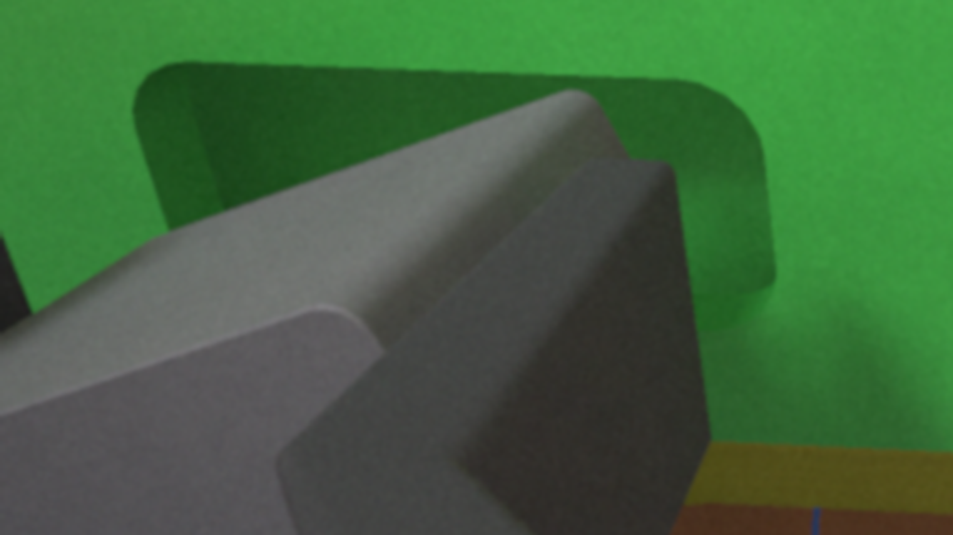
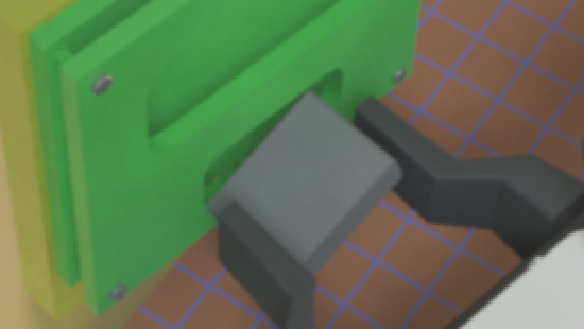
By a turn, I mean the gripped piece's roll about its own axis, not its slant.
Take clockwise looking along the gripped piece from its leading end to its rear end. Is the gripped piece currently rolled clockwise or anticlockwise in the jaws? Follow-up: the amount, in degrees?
Clockwise, 21°
